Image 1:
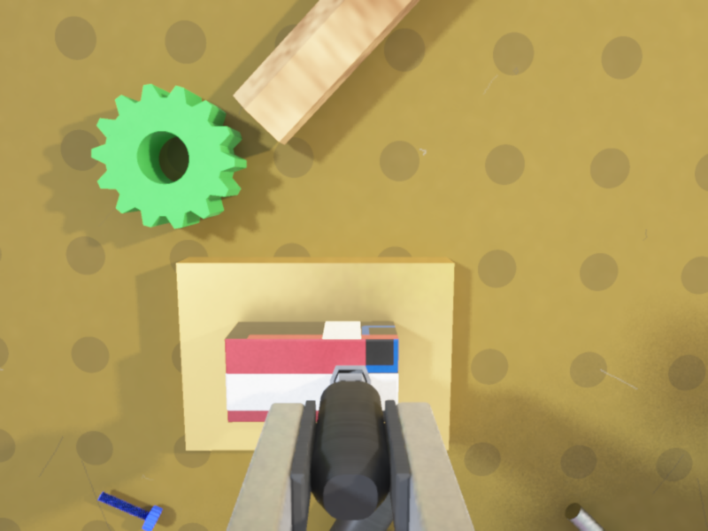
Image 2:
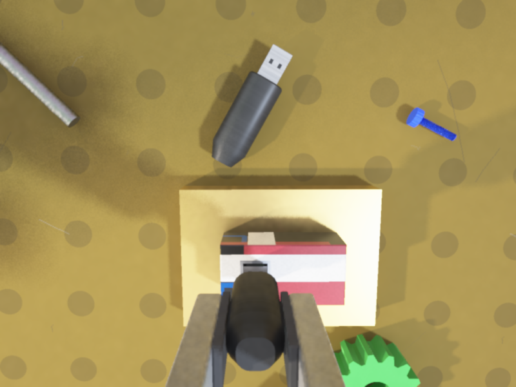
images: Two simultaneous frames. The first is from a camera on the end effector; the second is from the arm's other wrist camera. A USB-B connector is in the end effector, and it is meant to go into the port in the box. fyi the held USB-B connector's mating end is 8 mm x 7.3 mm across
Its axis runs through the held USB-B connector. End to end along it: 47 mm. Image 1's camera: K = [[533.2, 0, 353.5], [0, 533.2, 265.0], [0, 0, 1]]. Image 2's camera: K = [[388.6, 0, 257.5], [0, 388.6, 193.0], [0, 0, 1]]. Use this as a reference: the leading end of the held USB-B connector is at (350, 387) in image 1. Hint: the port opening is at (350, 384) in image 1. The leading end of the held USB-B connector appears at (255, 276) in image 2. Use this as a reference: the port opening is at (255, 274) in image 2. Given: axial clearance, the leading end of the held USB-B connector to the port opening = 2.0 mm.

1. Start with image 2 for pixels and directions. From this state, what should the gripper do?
It's lined up and straight, so guide it straight in.
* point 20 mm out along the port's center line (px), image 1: (350, 419)
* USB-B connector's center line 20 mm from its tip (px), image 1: (350, 423)
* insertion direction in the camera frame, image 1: [0.00, -0.16, 0.99]
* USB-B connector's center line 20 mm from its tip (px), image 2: (255, 302)
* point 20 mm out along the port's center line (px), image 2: (255, 298)
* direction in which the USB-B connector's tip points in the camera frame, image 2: [-0.01, -0.16, 0.99]
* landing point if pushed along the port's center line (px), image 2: (255, 274)
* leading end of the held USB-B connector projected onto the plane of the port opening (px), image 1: (350, 383)
